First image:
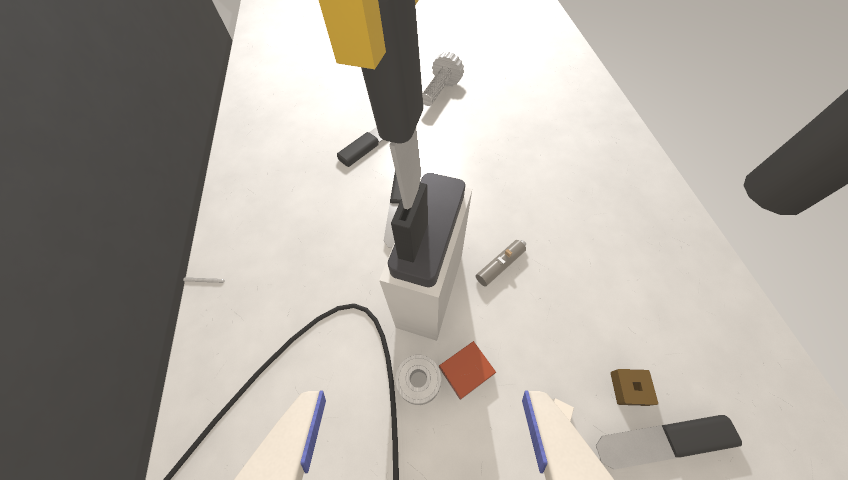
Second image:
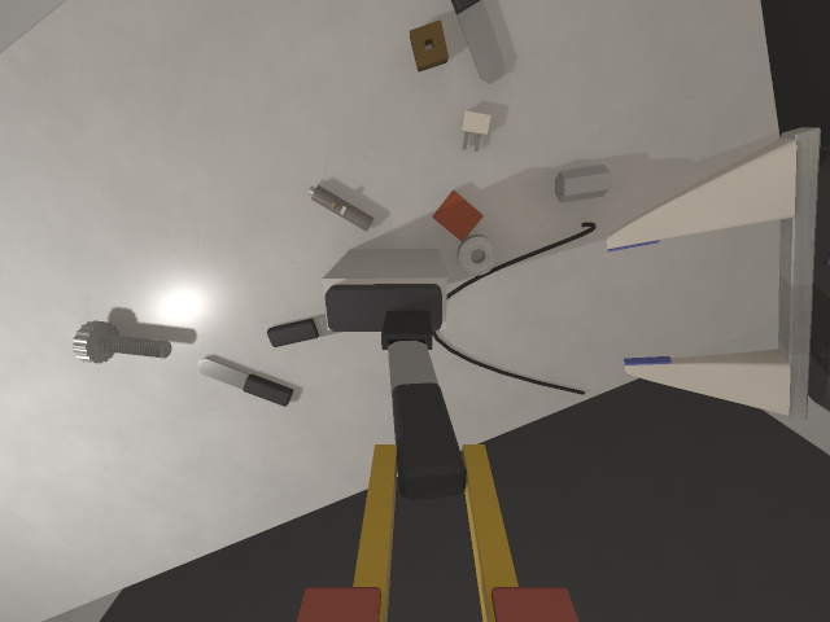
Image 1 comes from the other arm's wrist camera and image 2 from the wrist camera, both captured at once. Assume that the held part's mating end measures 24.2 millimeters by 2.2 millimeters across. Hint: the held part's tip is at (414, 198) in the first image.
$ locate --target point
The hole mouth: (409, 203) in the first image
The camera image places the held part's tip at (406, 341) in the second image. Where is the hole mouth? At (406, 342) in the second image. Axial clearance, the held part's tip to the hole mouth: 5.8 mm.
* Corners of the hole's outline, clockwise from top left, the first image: (413, 186), (418, 187), (405, 220), (400, 219)
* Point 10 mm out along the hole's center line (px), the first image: (408, 192)
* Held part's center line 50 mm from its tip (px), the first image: (404, 140)
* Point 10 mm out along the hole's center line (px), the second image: (406, 348)
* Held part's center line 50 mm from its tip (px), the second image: (414, 382)
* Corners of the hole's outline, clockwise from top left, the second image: (387, 340), (425, 339), (425, 344), (388, 344)
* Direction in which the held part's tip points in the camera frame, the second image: [-0.11, -0.36, 0.92]
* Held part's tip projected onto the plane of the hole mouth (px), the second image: (406, 337)
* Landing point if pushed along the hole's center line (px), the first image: (414, 203)
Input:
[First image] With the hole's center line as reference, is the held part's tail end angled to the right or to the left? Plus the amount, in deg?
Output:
Left, 3 degrees
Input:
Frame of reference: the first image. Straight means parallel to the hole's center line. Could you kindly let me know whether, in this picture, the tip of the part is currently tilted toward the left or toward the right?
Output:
The tip is tilted toward the right.
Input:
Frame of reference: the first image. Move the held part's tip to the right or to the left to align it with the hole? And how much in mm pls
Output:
Left, 3 mm
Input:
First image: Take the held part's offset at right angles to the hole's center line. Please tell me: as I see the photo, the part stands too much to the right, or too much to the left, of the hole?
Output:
Too much to the right
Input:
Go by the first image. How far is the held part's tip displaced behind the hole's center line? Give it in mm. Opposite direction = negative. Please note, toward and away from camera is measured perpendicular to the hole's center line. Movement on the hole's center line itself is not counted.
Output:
-1
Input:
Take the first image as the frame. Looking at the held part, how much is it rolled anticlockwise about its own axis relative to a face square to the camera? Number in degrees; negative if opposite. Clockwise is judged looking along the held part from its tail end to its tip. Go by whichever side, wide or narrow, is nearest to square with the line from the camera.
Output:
-27
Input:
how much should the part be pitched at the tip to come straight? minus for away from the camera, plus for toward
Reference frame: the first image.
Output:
+6°
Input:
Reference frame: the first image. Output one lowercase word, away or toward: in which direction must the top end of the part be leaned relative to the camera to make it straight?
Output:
away
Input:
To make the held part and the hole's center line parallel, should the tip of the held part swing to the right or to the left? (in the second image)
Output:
Right
